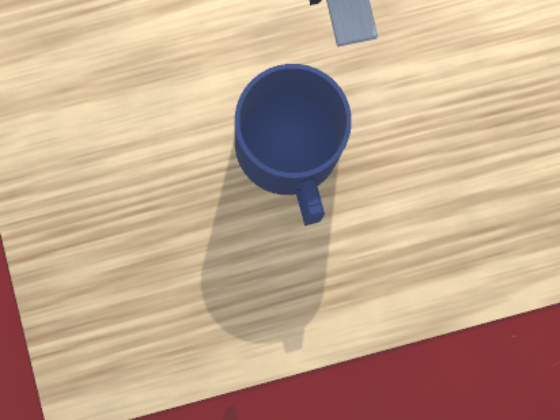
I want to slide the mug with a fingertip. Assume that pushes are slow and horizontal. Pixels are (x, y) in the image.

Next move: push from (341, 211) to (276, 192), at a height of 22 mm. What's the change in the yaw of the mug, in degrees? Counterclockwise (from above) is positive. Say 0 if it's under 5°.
-33
